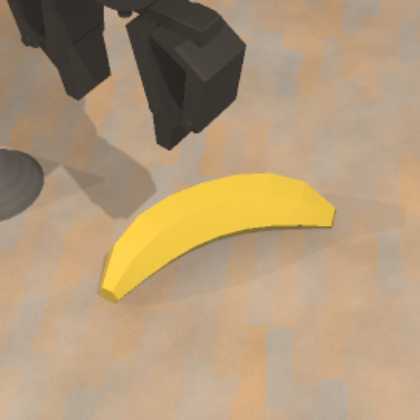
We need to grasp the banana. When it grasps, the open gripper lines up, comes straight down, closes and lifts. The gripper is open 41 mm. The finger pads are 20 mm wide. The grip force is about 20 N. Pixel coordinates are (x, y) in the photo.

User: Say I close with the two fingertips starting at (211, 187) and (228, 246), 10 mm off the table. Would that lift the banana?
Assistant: Yes
